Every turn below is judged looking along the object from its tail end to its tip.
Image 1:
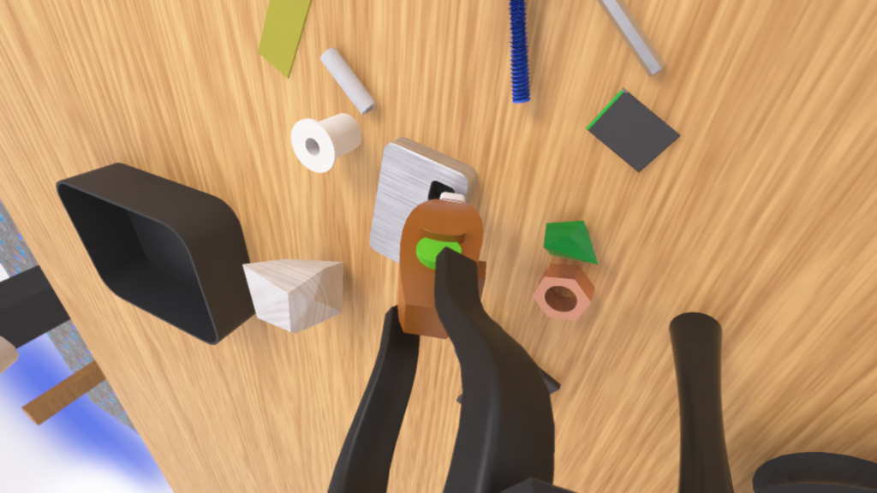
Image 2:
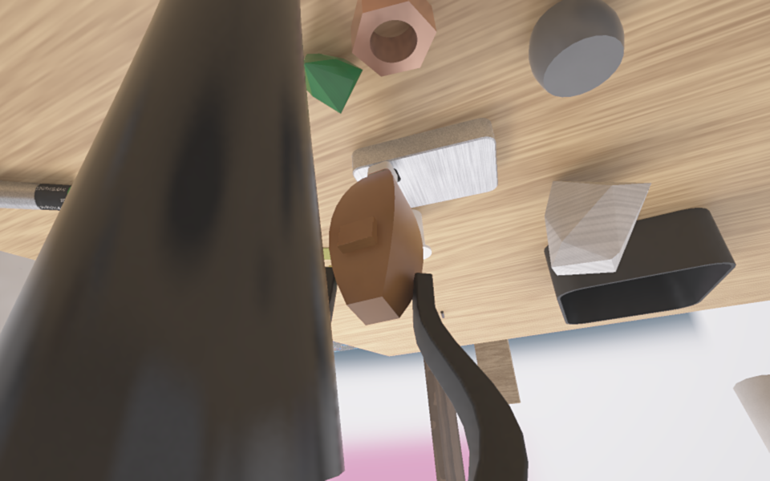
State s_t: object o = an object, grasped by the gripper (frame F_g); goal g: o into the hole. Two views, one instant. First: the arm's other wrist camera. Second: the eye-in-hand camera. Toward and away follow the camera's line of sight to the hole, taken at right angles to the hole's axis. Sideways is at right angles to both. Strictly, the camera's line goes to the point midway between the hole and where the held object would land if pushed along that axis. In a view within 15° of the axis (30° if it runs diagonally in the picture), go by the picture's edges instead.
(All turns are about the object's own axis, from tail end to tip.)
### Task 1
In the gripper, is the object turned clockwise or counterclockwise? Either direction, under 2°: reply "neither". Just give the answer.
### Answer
Counterclockwise

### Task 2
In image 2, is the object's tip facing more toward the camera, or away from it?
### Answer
Away

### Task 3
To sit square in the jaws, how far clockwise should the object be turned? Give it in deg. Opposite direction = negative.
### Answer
28.3
